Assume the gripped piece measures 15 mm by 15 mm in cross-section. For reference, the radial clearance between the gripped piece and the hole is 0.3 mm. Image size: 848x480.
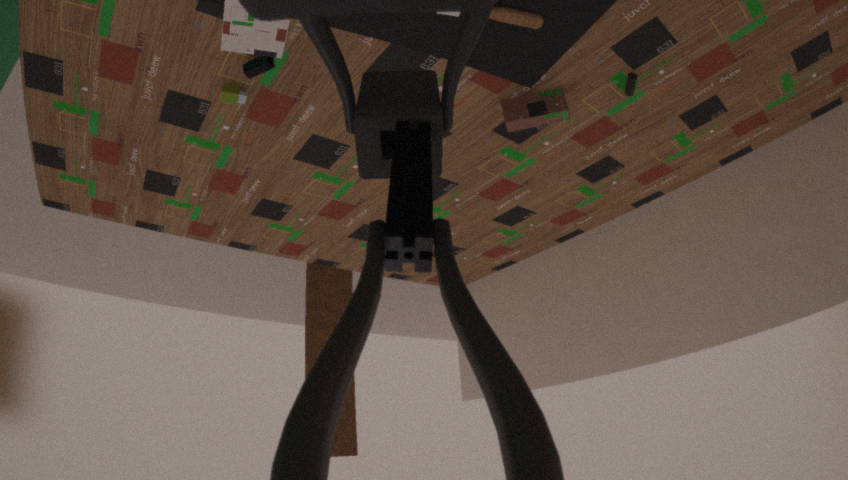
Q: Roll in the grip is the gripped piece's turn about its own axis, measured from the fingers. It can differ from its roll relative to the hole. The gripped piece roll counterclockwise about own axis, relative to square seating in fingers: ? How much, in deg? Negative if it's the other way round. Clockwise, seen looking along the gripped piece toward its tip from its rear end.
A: -1.6
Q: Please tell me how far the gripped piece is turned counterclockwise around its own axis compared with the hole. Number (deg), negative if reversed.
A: -1.9
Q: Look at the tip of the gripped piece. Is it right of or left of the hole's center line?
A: Right
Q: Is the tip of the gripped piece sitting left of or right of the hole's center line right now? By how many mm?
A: Right, 7 mm
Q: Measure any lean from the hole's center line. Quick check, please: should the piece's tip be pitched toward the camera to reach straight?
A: Yes
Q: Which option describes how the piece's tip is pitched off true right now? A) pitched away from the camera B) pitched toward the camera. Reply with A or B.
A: A
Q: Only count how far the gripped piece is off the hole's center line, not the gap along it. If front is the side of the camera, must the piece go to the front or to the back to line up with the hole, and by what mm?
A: To the back, 5 mm.
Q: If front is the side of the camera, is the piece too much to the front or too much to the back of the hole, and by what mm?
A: Too much to the front, 5 mm.
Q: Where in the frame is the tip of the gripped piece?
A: (413, 135)
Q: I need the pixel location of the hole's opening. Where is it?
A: (397, 144)
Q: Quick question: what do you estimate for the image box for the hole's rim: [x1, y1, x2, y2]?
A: [379, 129, 415, 159]
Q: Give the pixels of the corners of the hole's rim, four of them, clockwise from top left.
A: (379, 130), (414, 129), (415, 158), (381, 159)
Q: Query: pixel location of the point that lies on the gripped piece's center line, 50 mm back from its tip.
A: (410, 204)
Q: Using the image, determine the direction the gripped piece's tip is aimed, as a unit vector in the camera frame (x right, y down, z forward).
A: [0.01, -0.67, 0.74]
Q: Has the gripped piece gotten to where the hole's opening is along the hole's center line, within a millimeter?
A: Yes
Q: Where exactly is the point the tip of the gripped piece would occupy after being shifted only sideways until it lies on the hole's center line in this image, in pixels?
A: (397, 145)
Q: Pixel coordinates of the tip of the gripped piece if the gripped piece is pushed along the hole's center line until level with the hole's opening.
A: (413, 135)
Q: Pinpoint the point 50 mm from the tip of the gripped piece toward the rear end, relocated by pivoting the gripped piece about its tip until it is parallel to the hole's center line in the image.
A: (415, 209)
